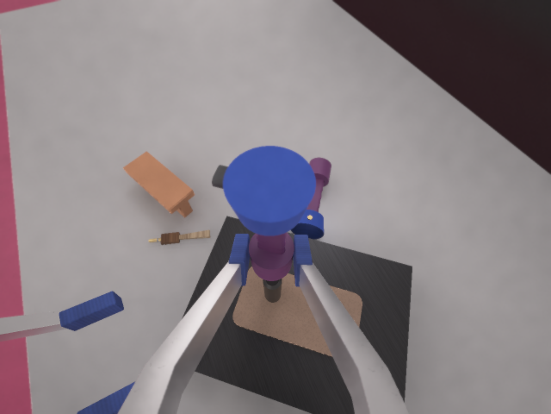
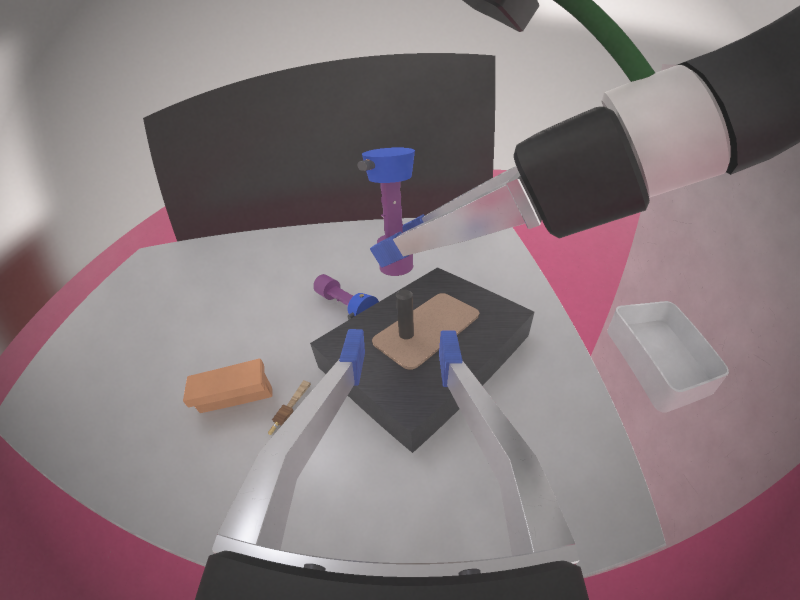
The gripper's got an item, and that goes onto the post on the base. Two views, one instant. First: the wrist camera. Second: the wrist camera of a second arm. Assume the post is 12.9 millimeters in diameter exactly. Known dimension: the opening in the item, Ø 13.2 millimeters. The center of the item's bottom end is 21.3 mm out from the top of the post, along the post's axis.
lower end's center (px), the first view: x=271, y=261
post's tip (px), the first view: x=272, y=279
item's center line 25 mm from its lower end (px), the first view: x=271, y=245
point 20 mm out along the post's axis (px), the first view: x=272, y=269
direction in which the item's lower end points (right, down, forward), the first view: [0.00, 0.50, 0.87]
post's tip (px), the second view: x=403, y=292
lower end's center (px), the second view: x=396, y=267
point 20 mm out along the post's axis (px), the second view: x=402, y=270
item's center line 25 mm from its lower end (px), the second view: x=394, y=236
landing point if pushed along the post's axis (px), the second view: x=398, y=291
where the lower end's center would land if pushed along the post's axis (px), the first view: x=272, y=271

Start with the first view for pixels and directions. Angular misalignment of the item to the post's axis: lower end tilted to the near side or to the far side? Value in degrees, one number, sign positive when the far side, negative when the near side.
0

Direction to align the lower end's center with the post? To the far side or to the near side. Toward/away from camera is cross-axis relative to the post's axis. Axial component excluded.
near side

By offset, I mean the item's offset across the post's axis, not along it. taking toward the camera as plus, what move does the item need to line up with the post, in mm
+4.9 mm
